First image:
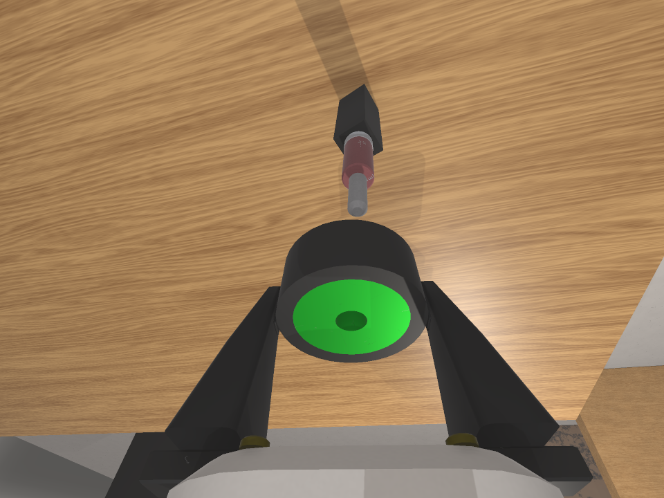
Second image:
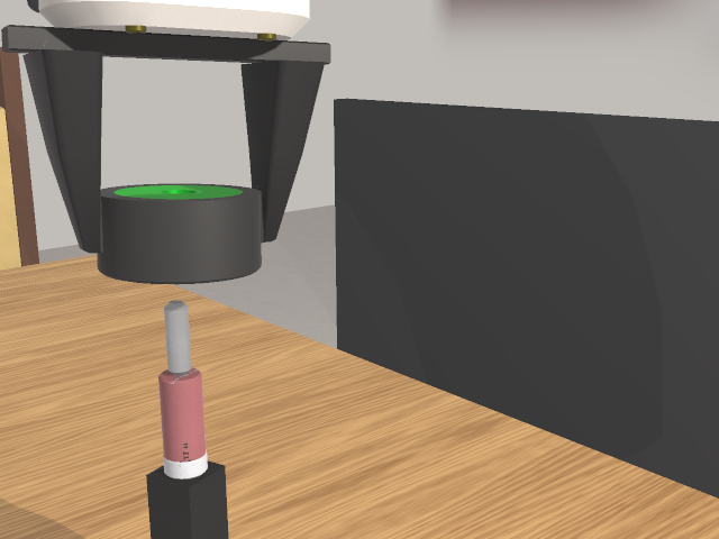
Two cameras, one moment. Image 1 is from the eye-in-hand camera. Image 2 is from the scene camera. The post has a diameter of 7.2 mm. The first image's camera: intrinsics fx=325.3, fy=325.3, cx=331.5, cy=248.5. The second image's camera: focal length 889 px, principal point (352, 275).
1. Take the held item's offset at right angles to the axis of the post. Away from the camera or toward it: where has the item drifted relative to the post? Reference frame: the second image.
Toward it
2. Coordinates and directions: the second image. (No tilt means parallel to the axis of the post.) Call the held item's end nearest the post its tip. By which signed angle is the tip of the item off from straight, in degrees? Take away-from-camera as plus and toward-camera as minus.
-2.7°
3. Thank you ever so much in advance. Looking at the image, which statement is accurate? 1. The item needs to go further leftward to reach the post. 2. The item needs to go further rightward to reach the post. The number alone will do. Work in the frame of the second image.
1
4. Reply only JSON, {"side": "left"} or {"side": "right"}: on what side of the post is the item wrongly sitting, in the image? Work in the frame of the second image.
{"side": "right"}
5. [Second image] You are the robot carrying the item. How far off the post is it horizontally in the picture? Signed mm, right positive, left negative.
+2.1 mm
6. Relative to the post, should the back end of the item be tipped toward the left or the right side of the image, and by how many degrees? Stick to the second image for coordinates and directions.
Toward the left side, 2.2 degrees
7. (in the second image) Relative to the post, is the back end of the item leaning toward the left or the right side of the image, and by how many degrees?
Toward the right side, 2.2 degrees
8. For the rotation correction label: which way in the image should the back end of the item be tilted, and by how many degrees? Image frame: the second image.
Left, 2.2°
